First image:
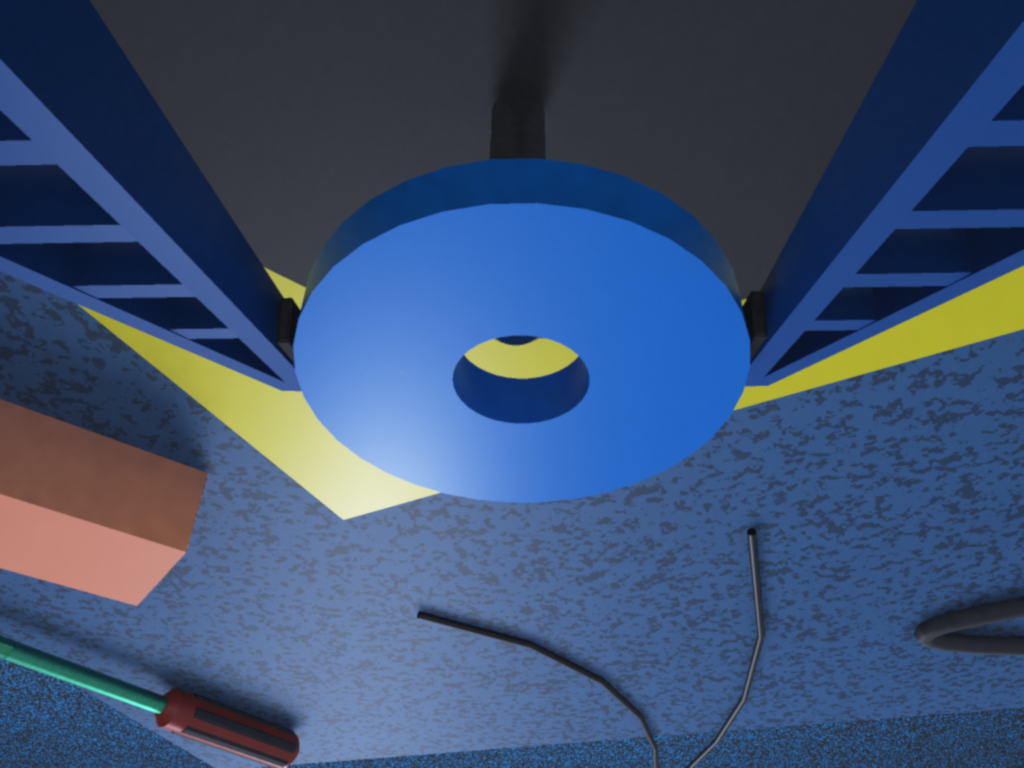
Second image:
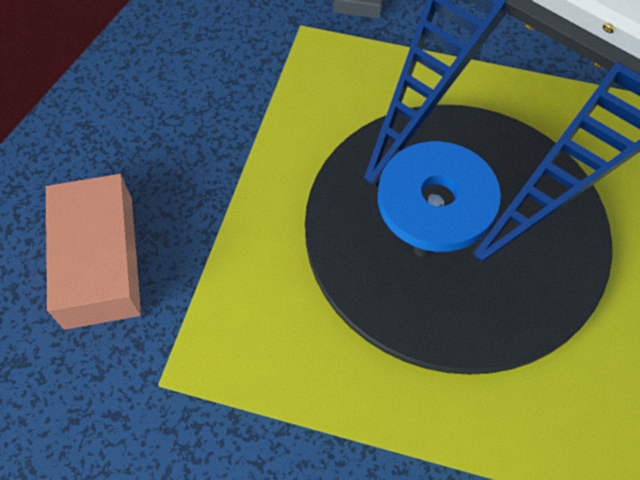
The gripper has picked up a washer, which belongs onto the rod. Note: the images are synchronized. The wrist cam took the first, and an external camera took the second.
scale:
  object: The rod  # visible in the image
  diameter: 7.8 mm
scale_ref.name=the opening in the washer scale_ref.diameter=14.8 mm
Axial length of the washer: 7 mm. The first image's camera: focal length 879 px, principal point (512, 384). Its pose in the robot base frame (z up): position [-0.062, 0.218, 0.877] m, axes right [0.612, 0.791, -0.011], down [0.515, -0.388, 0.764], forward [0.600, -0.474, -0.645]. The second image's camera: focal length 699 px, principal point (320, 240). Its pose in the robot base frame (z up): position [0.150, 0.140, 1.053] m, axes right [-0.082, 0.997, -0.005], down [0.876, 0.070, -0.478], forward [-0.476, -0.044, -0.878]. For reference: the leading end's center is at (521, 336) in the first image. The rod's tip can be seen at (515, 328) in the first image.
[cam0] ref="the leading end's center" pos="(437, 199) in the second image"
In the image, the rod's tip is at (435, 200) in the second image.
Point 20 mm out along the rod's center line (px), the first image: (514, 473)
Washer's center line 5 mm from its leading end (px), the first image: (521, 369)
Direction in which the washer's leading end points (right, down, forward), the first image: [0.01, -0.77, 0.64]
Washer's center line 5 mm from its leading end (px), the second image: (438, 192)
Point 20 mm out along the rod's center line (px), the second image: (442, 173)
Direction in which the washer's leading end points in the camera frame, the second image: [0.01, 0.48, 0.88]
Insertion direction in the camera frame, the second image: [0.01, 0.48, 0.88]
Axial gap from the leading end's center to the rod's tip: 1.3 mm
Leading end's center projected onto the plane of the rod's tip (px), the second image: (436, 201)
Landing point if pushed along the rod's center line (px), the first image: (521, 327)

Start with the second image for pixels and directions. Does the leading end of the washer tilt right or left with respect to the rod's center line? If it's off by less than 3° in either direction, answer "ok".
ok

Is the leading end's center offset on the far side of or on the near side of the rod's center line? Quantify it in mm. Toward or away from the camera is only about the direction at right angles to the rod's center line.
0.1 mm to the near side

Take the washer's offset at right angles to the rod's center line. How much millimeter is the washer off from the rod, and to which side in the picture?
0.7 mm to the right

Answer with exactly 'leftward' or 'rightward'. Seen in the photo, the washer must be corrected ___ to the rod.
leftward
